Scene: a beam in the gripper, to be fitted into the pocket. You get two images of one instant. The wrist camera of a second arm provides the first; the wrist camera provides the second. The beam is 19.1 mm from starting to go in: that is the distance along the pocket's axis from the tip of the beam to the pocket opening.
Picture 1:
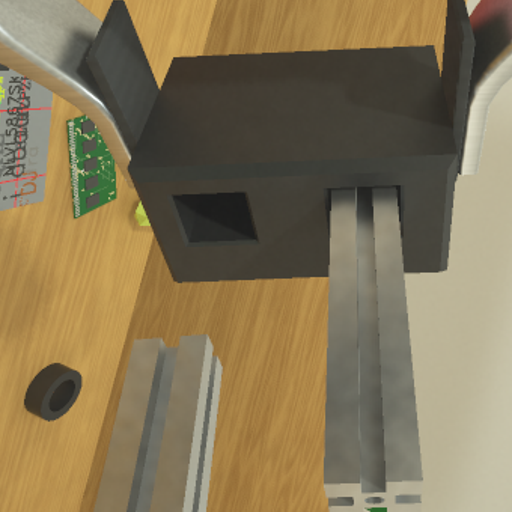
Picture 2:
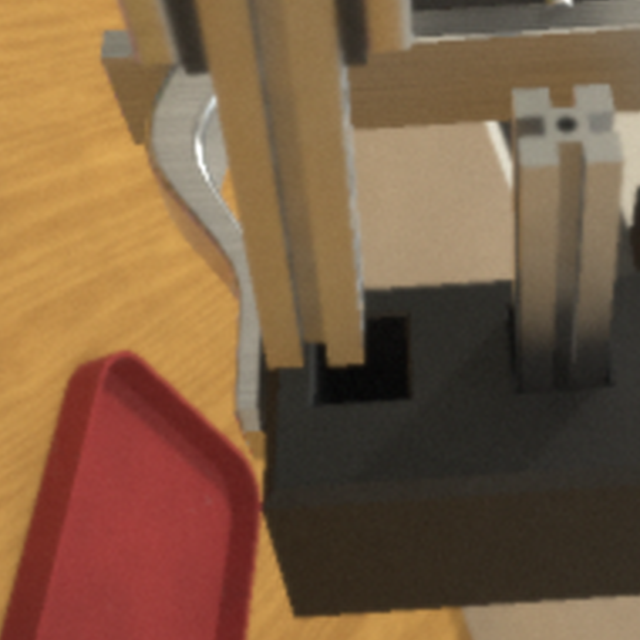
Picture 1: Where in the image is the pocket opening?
[215, 220]
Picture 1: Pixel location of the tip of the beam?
[180, 354]
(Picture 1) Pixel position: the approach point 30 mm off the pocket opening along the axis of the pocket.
[172, 406]
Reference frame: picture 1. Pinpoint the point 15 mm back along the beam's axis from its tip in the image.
[160, 468]
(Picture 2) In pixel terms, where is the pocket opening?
[360, 357]
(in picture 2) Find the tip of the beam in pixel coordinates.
[316, 322]
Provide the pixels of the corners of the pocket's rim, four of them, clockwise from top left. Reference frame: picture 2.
[315, 319], [405, 313], [408, 396], [313, 403]
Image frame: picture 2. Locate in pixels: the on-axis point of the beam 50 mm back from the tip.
[275, 8]
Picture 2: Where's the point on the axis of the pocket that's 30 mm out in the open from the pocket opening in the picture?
[337, 206]
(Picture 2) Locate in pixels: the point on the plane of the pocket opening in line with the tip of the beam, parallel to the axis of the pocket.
[334, 411]
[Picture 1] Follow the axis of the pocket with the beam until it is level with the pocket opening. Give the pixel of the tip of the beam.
[204, 249]
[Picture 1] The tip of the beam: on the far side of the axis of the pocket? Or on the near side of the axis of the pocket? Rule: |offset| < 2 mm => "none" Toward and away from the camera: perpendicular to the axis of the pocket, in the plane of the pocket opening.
Far side
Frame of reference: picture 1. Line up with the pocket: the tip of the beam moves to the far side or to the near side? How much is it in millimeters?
Near side, 7.5 mm
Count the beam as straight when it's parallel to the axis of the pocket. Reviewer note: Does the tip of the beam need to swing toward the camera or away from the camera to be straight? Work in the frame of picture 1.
The tip needs to swing 2° away from the camera.
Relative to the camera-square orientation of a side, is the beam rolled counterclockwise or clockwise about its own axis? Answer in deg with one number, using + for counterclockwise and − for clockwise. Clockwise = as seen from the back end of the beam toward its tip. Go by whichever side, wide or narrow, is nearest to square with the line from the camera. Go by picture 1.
19
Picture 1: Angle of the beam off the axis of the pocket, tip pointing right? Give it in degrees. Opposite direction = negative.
-3
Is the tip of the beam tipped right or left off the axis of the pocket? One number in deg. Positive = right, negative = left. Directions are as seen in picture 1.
-3
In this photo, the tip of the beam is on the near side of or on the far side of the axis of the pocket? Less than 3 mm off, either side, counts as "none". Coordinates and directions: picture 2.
Near side
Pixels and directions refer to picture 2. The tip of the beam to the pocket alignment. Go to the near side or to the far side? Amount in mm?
Far side, 6.3 mm
